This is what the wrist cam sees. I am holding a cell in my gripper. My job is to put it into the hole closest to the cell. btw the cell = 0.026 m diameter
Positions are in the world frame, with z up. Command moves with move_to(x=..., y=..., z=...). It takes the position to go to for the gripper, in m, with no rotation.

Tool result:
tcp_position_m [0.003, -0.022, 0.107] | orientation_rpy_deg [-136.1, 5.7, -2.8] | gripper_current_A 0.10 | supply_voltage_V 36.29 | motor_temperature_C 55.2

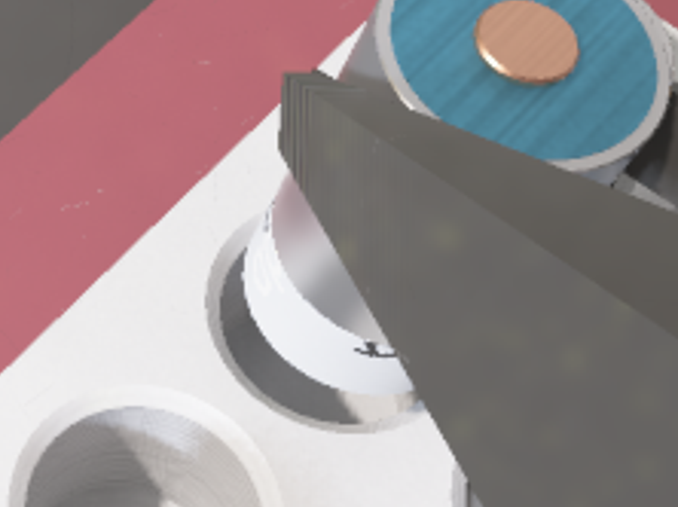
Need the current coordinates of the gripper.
[0.003, -0.022, 0.107]
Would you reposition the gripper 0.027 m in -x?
move_to(x=-0.024, y=-0.022, z=0.107)
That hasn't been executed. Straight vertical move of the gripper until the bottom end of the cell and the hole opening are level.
move_to(x=0.003, y=-0.022, z=0.097)
